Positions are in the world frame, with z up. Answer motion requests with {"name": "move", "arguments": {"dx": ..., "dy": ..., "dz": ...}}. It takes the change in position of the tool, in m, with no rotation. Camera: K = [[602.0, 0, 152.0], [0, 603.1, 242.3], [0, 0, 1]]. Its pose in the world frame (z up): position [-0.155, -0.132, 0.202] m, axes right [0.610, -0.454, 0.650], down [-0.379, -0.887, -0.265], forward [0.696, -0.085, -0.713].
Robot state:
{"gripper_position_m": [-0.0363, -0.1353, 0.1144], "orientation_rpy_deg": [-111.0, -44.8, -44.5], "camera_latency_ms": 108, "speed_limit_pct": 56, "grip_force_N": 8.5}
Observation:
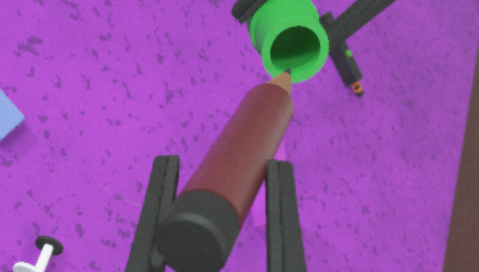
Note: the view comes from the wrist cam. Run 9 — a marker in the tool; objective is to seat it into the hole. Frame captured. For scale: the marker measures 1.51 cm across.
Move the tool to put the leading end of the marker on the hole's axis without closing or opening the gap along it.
{"name": "move", "arguments": {"dx": 0.0004, "dy": 0.0035, "dz": 0.0046}}

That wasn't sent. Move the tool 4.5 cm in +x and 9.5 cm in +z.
{"name": "move", "arguments": {"dx": 0.0450, "dy": 0.0000, "dz": 0.0950}}
